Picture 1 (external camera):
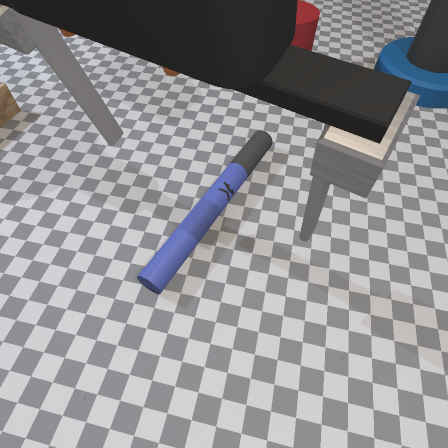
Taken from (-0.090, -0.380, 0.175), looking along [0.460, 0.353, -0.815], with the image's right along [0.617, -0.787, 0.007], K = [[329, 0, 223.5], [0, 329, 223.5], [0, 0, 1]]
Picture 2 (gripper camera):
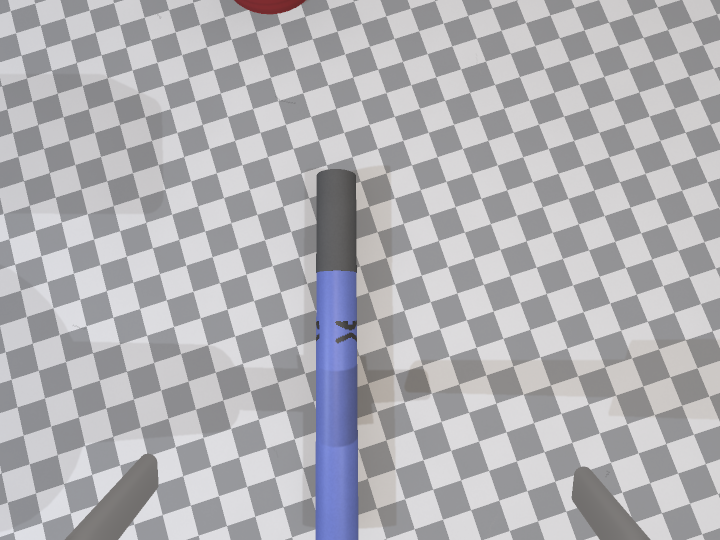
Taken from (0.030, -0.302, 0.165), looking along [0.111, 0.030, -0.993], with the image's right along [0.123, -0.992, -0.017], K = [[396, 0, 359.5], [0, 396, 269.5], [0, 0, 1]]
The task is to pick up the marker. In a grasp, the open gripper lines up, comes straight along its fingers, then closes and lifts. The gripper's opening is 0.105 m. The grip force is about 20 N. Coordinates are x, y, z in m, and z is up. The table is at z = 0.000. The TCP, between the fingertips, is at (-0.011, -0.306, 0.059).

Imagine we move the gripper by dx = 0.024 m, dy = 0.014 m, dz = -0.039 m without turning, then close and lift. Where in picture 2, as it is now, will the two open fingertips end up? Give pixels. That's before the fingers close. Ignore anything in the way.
(189, 355) and (480, 362)

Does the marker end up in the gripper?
No.

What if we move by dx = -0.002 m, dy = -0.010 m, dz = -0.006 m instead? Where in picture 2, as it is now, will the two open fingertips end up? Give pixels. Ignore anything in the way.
(207, 473) and (598, 485)
